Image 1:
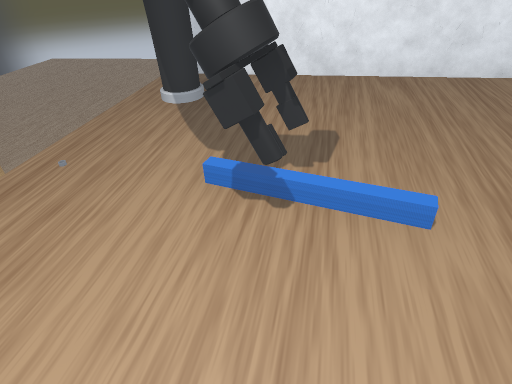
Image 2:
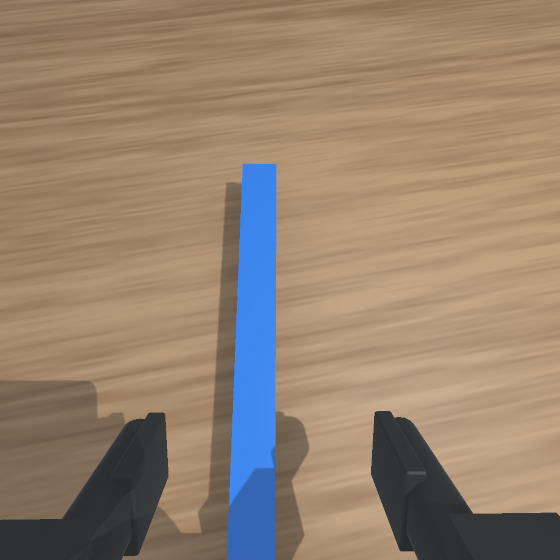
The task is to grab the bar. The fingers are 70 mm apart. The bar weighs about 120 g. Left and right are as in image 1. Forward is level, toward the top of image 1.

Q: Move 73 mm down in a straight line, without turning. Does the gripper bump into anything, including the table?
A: Yes.
